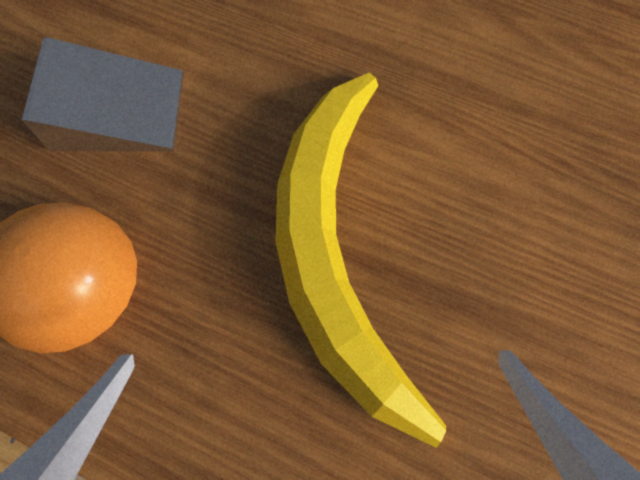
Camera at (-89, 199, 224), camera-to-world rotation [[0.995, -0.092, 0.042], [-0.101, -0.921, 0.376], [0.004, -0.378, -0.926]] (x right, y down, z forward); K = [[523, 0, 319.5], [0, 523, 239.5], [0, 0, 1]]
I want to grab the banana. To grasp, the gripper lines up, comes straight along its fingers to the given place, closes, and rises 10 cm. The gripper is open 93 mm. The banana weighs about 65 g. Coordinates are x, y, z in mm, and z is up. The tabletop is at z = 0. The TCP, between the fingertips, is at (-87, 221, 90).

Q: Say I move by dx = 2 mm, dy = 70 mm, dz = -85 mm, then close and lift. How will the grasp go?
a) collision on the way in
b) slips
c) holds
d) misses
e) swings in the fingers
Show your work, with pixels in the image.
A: Open fingertips: (203, 236) and (407, 234)
Their height above the table: 4 mm
Way in: clear.
The fingers overlap it by 26 mm from their tips.
Width at the pads: 27 mm
Once gripped, the pads press on it about 10° from head-on.
Weight: about 65 g
Center of mass: (329, 236)
The pads can hold that.
Answer: c

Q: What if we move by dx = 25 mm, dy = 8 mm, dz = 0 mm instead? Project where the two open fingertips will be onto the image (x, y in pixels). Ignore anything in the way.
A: (230, 320) and (584, 316)

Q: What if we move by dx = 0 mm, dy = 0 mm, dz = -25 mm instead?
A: (161, 374) and (471, 370)

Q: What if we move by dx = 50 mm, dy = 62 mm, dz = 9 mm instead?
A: (306, 119) and (630, 116)

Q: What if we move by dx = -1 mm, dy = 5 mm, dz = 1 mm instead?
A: (130, 339) and (492, 335)

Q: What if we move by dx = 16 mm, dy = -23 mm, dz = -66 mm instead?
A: (237, 451) and (498, 448)

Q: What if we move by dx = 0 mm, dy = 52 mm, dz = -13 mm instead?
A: (152, 201) and (448, 199)
